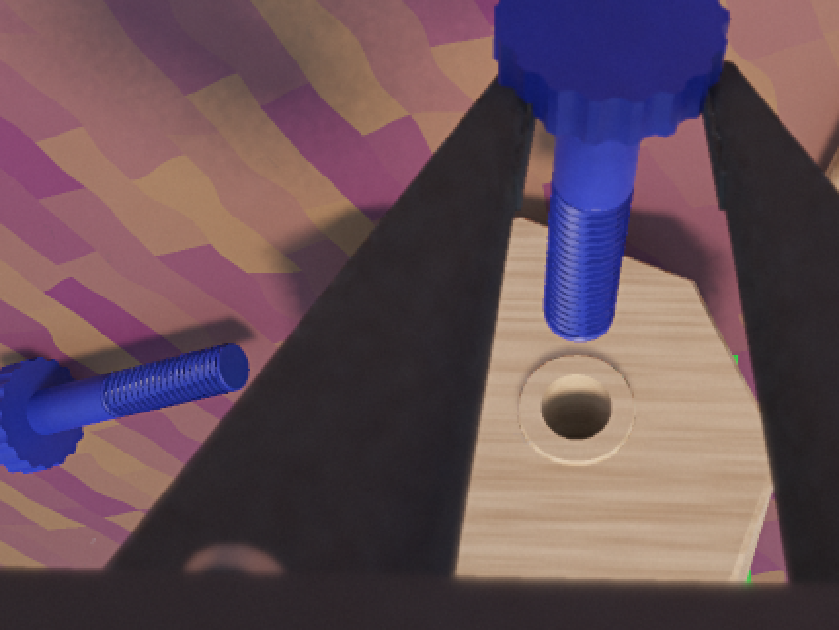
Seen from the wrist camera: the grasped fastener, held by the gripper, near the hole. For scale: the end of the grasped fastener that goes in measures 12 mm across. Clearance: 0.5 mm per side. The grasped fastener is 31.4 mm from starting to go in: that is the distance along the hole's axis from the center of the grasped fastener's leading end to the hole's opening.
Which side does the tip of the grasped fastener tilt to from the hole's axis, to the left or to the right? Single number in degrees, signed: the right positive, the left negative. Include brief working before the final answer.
Tip at [578, 312]
50 mm back along its center line: [599, 120]
If it were straight, that would be at [577, 121]
The difference has a component of 22.8 px to the right
At about 7.47 px/mm, that's 22.8 / 7.47 = 3.1 mm
Its back end leans asin(3.1 / 50) = 4° that way, so its tip points to the left
Answer: -4
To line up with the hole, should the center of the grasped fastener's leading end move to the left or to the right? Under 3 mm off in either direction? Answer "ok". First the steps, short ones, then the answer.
Tip at [578, 312], hole at [576, 406]
Gap along the axis ≈ 31.4 mm
Pushed straight in, it lands at [579, 399]
Its miss has a component of 2.9 px to the right
Scale that way ≈ 5.47 px/mm
Offset = 2.9 / 5.47 = 0.5 mm
Answer: ok
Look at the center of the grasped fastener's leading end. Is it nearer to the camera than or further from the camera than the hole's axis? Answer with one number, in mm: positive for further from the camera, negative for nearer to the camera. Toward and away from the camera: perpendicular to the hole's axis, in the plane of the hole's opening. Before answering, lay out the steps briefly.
Tip at [578, 312], hole at [576, 406]
Gap along the axis ≈ 31.4 mm
Pushed straight in, it lands at [579, 399]
Its miss has a component of 7.2 px further from the camera
Scale that way ≈ 5.05 px/mm
Offset = 7.2 / 5.05 = 1.4 mm
Answer: 1.4
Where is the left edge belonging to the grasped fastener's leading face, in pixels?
[543, 311]
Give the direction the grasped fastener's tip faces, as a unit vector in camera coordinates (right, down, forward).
[-0.03, 0.65, 0.76]
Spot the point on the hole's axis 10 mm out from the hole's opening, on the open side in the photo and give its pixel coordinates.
[576, 381]
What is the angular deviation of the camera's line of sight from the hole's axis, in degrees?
26
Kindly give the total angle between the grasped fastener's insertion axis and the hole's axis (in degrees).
4
